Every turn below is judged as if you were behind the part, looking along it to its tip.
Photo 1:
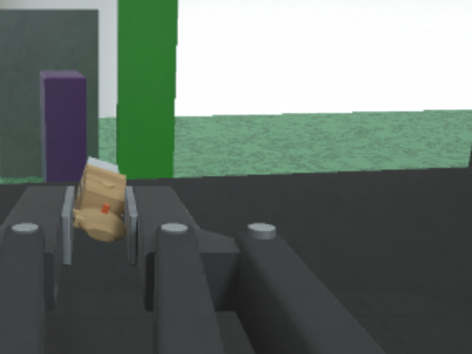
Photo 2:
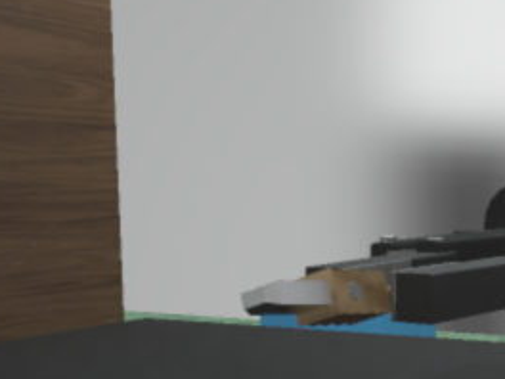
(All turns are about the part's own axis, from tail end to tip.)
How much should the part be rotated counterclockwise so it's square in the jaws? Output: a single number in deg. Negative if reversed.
18
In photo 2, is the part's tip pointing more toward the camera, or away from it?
toward
